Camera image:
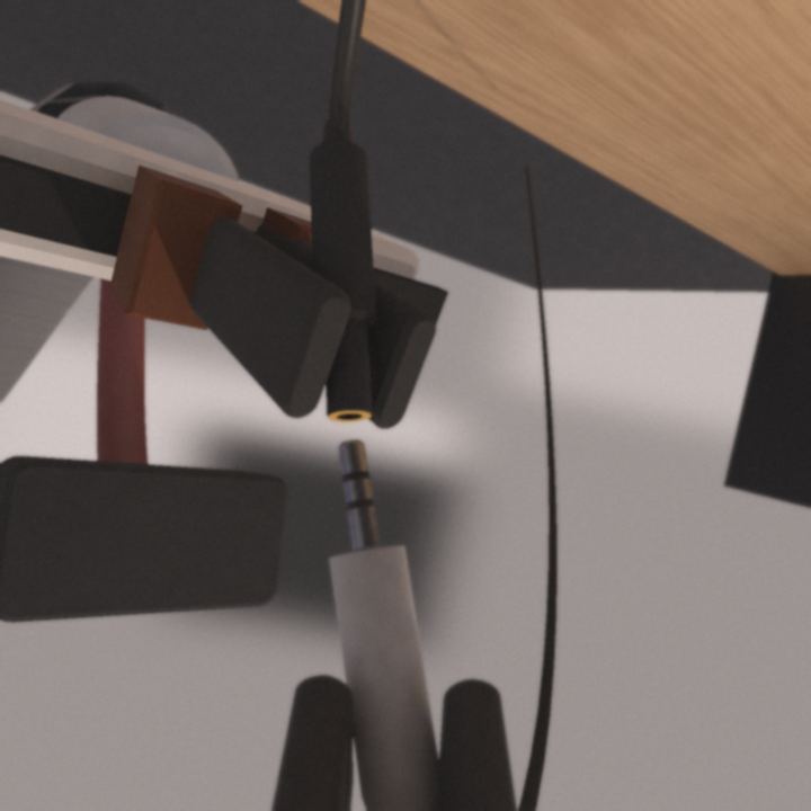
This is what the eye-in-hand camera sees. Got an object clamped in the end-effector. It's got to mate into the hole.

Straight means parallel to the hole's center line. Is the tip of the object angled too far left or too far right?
Too far left
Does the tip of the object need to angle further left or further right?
Further right
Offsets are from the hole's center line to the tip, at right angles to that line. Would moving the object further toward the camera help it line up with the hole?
No
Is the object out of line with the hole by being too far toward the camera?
Yes
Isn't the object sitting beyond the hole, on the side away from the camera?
No
